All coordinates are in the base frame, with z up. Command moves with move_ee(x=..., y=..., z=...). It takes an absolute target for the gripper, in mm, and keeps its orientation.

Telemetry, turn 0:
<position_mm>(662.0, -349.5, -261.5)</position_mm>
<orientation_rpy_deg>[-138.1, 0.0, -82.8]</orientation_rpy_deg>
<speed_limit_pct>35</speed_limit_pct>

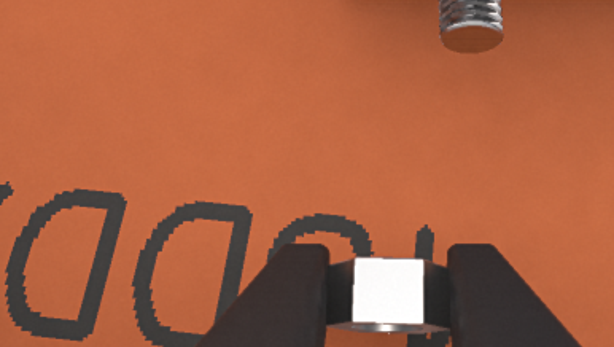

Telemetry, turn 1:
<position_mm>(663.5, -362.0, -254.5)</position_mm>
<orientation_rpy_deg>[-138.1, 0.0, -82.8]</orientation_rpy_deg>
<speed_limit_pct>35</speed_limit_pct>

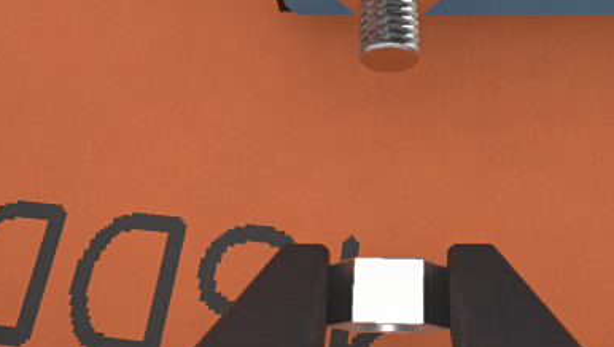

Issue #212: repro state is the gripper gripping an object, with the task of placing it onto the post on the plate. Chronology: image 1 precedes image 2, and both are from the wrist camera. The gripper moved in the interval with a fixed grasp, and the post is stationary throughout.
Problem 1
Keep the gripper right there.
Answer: move_ee(x=663.5, y=-362.0, z=-254.5)
